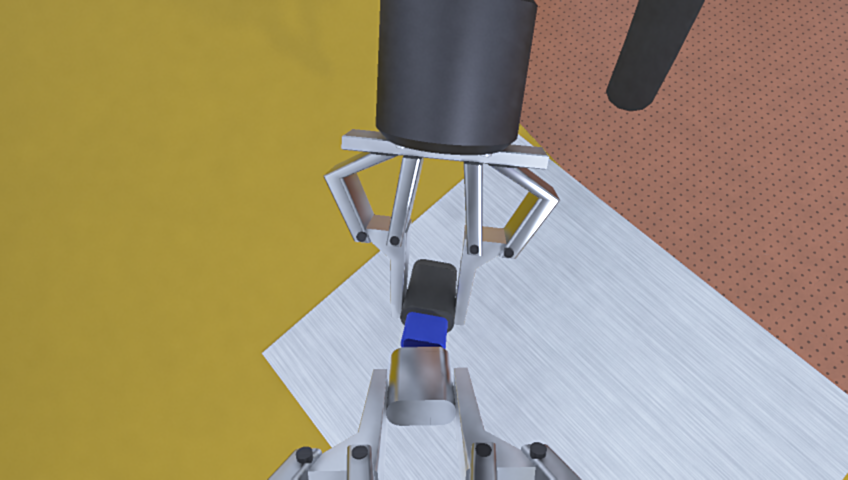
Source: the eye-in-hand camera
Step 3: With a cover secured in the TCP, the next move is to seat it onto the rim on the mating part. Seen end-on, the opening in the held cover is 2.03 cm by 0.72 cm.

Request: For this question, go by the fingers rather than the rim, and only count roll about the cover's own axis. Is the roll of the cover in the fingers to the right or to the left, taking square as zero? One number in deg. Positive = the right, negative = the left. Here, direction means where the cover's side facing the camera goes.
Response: 0
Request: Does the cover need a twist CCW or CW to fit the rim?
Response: It needs a 9° twist CW.
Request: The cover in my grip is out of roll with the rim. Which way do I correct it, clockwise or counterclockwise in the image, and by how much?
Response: Clockwise, by 9°.
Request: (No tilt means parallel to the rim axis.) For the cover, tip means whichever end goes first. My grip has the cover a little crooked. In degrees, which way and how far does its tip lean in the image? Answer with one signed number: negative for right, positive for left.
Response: 6°
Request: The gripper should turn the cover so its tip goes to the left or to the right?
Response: So the tip goes to the right.
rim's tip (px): (422, 346)
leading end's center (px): (420, 358)
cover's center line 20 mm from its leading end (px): (420, 390)
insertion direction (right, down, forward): [0.09, -0.34, 0.94]
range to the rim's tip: 20.2 cm
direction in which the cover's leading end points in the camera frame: [-0.01, -0.35, 0.94]
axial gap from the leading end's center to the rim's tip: 9.3 mm
